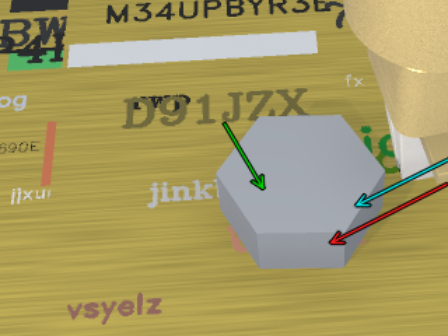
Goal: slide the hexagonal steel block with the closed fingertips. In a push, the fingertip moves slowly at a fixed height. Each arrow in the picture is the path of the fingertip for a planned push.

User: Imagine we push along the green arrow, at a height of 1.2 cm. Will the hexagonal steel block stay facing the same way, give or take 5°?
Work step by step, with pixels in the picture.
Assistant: The push goes from [224, 123] to [262, 188].
In the picture, it goes mostly down.
The center of mass is at [301, 190].
The push's line passes left of the center of mass.
Pushing down, left of the center of mass, turns it counterclockwise.
Answer: No.
